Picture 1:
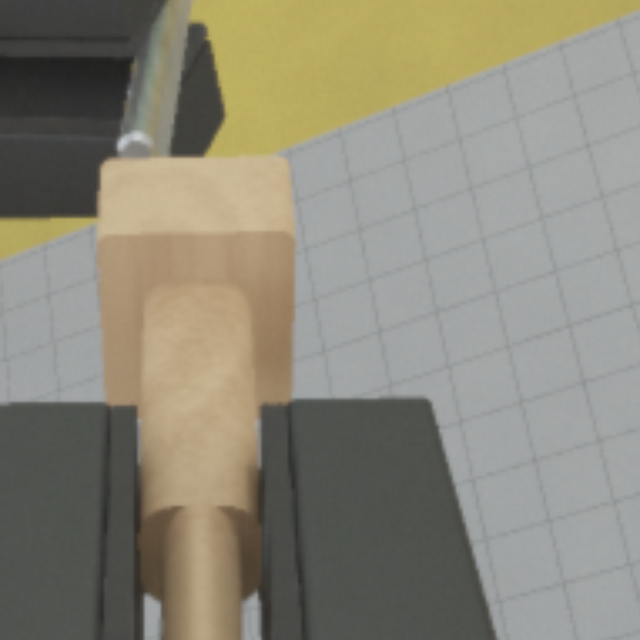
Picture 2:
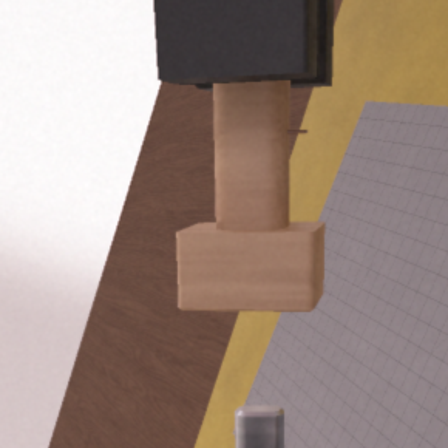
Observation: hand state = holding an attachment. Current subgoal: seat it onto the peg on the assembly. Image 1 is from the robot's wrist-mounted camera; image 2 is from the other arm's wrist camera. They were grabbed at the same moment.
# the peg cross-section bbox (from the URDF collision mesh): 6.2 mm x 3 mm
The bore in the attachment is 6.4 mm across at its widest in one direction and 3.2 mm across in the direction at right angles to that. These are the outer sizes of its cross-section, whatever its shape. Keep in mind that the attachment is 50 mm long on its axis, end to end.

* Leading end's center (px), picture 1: (196, 249)
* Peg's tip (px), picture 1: (140, 168)
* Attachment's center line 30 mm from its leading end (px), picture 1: (200, 547)
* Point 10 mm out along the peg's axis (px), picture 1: (127, 246)
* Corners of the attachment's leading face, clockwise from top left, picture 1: (100, 156), (289, 153), (285, 335), (109, 338)
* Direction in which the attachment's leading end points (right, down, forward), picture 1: [0.02, -0.62, 0.79]
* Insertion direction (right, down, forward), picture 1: [0.11, -0.63, 0.77]
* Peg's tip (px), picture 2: (259, 408)
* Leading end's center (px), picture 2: (253, 302)
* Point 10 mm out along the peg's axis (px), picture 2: (259, 330)
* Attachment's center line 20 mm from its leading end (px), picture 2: (252, 133)
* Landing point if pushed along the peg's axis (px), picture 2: (254, 393)
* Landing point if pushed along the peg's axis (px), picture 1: (208, 154)
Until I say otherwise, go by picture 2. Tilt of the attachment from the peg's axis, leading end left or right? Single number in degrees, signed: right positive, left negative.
-0.1
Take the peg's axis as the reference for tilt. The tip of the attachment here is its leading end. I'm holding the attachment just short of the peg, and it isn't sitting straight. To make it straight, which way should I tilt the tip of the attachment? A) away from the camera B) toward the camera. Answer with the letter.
A
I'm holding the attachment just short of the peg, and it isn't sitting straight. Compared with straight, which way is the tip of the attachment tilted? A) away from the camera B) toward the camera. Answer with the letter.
B
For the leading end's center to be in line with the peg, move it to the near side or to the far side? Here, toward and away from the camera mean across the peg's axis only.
Near side
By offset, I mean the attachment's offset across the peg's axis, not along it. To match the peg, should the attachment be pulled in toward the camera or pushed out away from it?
Pulled in
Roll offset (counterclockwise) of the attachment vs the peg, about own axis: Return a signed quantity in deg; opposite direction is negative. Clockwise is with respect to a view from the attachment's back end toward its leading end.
-9.5
